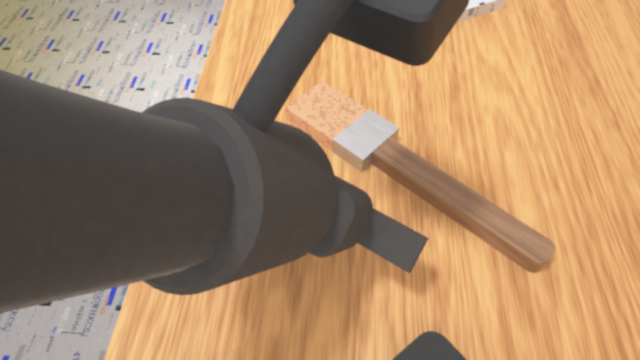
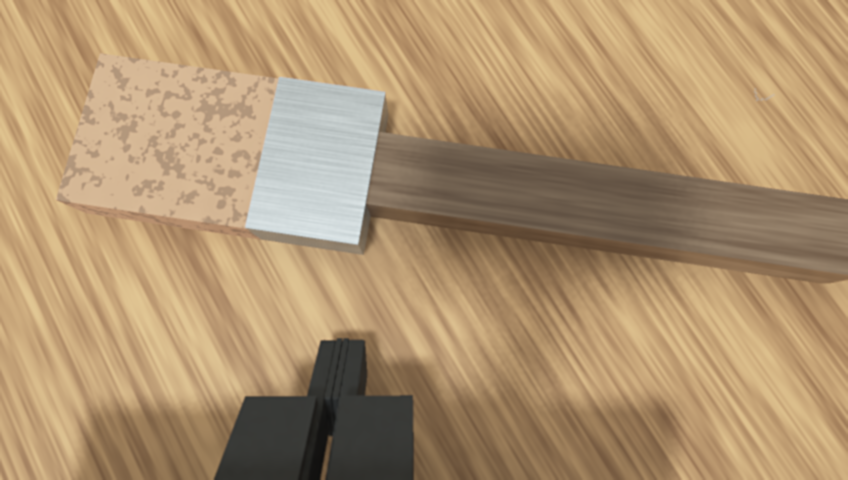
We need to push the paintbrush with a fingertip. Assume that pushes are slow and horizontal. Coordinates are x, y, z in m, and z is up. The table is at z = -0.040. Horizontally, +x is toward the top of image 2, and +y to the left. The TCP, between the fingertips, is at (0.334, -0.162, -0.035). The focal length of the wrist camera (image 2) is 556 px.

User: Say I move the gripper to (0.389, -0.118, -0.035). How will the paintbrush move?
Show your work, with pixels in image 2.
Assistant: The push goes from (344, 355) to (175, 134).
In image 2, it goes mostly up.
The center of mass is at (405, 179).
The push's line passes left of the center of mass.
Pushing up, left of the center of mass, turns it clockwise.
Answer: It slides, and turns clockwise by about 15° (seen from above).
